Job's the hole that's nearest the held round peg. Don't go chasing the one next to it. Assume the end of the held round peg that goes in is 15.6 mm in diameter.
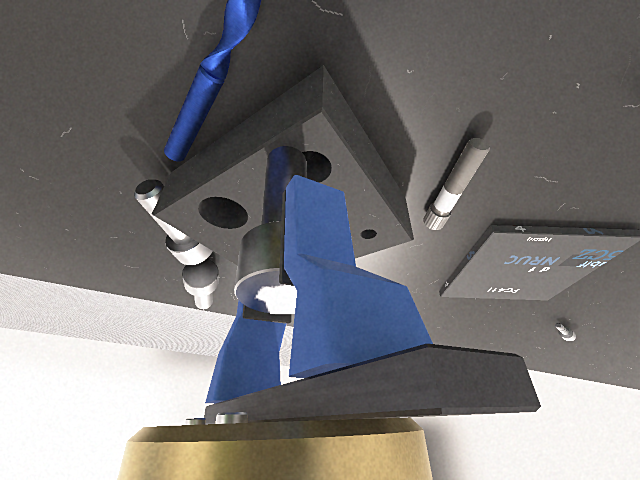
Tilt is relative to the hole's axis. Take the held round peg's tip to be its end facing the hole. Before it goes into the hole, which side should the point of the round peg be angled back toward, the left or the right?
It should be angled back toward the right.
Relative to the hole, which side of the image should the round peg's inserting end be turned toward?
Right
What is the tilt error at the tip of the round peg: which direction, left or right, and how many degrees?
Left, 4°
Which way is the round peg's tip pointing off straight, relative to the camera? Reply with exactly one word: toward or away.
away
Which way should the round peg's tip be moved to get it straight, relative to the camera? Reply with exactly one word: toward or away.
toward
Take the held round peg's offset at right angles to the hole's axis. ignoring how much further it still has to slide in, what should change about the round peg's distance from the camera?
make it farther
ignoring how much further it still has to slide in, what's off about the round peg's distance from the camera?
it's too close
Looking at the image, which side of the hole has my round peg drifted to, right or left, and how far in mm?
Left, 10.1 mm
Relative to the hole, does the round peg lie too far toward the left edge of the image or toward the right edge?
It lies too far toward the left edge.
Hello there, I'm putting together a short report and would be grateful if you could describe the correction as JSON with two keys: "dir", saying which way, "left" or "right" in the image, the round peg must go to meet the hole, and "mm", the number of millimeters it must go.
{"dir": "right", "mm": 10.1}
